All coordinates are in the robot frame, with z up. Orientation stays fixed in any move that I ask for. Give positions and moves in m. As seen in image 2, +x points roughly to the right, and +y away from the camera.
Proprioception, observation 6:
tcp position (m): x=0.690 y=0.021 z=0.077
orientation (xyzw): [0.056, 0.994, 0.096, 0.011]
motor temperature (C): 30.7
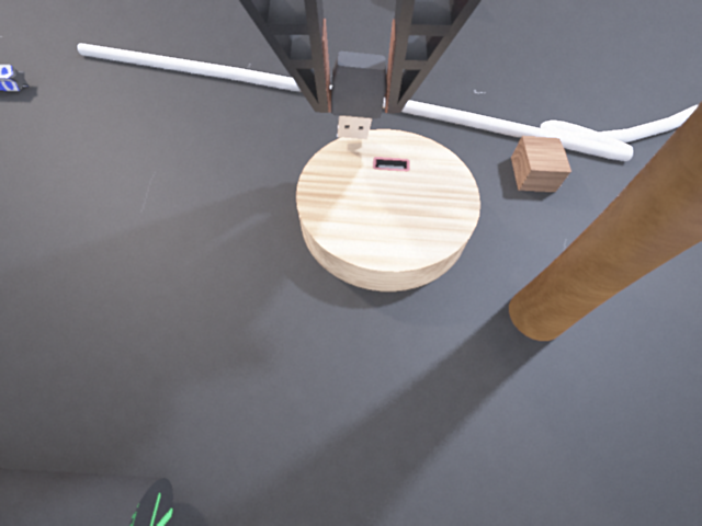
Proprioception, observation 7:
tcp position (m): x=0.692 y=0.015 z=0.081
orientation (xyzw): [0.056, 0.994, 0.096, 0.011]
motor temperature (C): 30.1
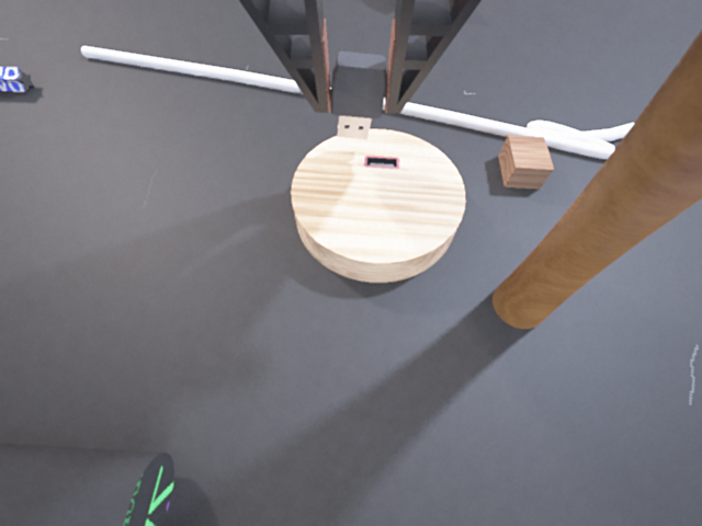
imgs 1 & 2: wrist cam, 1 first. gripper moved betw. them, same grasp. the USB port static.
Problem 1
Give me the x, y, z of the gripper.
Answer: x=0.692 y=0.015 z=0.081
